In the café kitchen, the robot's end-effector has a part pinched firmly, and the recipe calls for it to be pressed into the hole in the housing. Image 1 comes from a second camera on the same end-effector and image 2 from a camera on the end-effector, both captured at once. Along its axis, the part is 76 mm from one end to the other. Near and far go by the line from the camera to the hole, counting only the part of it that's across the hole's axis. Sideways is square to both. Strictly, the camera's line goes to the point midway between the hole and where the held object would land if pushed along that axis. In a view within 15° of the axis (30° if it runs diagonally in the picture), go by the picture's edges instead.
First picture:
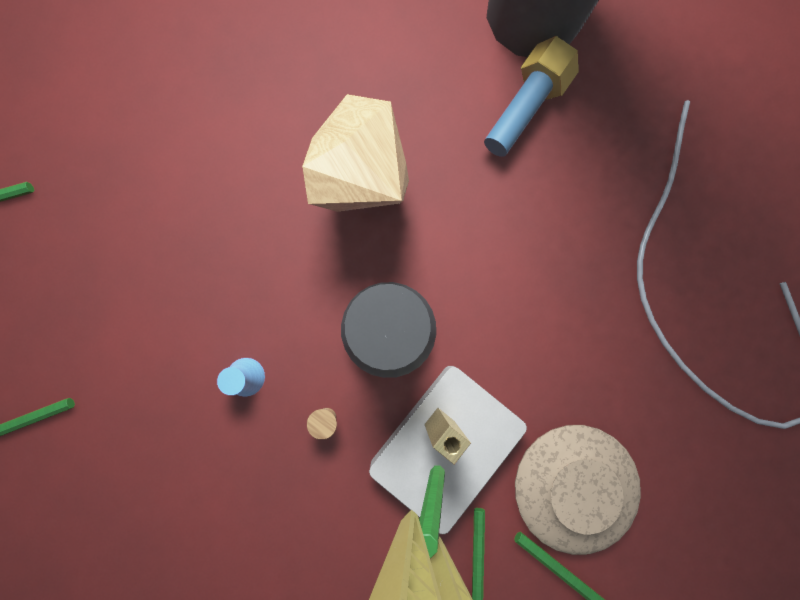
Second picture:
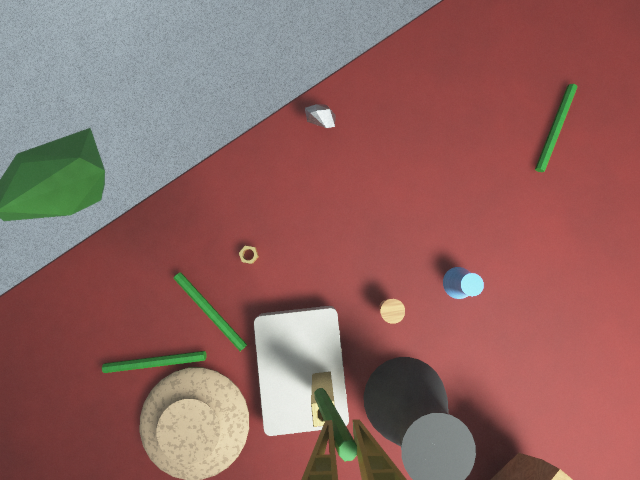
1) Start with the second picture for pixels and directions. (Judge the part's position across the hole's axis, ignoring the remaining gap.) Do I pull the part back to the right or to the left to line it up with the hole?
right
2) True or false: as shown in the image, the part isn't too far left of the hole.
False
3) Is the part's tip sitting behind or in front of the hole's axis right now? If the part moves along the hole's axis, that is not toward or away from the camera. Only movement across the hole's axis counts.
In front
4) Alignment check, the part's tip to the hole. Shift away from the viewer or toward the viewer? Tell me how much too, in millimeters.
13.4 mm away
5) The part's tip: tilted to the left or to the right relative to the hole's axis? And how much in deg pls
7 degrees left
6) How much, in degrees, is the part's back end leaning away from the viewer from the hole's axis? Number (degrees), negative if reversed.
-5
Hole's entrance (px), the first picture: (452, 445)
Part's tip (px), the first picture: (437, 472)
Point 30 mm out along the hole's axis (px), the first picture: (462, 463)
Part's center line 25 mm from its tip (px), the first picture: (434, 490)
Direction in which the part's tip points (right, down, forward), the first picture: [0.13, 0.09, 0.99]
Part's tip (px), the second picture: (320, 394)
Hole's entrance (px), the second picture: (323, 413)
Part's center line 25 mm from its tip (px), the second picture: (326, 407)
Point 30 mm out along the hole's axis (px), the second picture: (324, 439)
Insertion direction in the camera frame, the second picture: [-0.02, 0.07, 1.00]
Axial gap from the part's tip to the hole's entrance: 7.0 mm
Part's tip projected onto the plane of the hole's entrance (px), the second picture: (320, 390)
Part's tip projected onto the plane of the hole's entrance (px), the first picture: (436, 468)
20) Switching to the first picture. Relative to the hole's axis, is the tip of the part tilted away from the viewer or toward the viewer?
Away
